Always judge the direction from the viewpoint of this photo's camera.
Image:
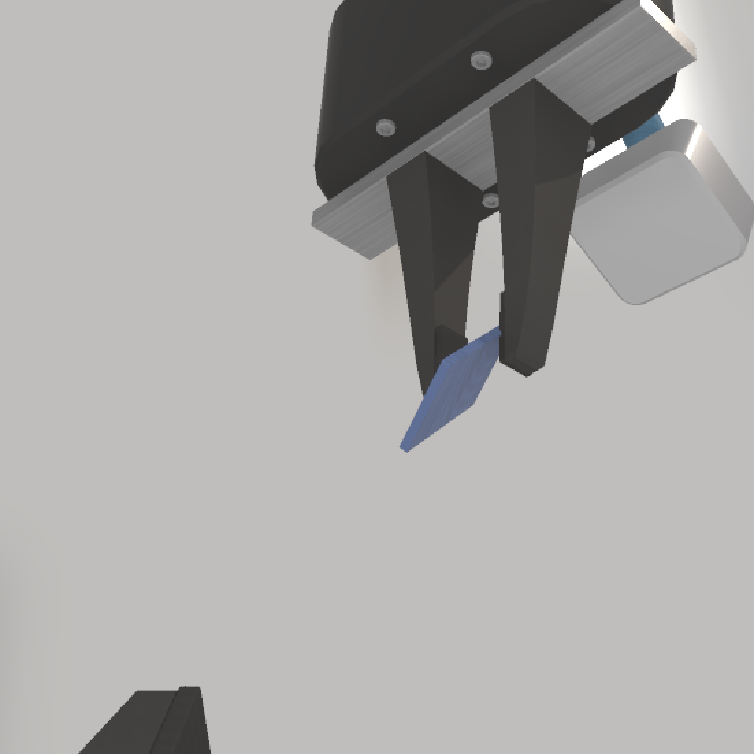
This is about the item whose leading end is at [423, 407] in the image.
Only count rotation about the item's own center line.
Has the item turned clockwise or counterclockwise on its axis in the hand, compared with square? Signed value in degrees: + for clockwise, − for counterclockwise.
-31
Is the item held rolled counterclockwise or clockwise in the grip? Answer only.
counterclockwise
